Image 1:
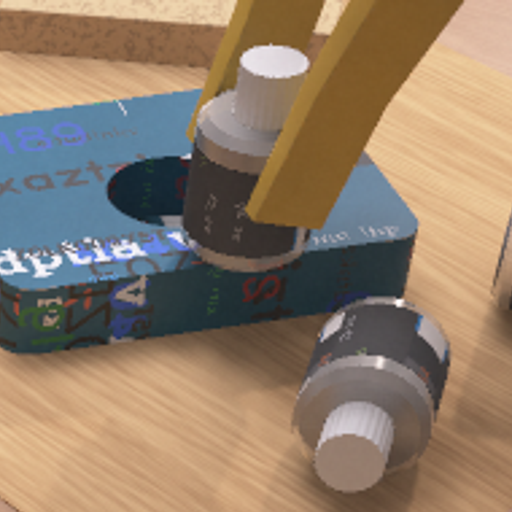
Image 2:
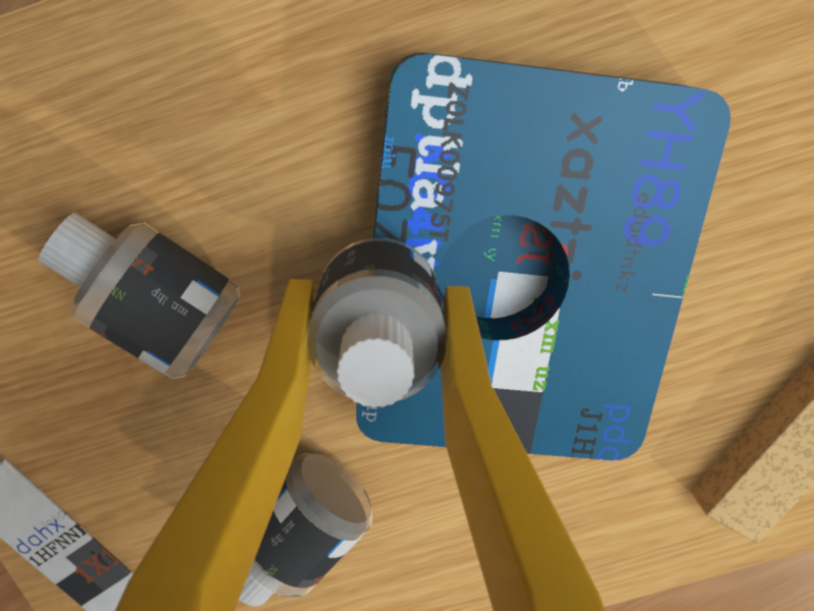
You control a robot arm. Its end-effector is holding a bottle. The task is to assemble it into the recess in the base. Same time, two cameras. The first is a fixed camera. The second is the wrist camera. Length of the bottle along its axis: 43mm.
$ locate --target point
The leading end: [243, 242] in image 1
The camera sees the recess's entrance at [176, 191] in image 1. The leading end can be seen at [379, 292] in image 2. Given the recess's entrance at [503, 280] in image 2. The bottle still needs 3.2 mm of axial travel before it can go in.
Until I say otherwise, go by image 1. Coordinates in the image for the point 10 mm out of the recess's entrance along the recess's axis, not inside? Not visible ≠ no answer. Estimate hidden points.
[181, 152]
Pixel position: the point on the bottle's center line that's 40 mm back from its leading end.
[272, 74]
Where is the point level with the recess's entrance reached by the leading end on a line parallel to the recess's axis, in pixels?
[241, 254]
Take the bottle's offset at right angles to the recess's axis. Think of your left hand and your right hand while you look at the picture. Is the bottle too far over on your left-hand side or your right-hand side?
It's too far over on the right-hand side.
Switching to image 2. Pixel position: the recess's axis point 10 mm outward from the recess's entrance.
[511, 294]
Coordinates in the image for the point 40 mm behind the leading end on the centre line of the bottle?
[376, 366]
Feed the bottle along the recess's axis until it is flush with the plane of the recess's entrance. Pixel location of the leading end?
[379, 287]
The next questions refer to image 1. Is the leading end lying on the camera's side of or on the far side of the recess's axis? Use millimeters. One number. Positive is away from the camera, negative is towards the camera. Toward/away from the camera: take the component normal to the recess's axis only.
-26.0
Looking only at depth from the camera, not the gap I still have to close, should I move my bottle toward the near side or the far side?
Toward the far side.
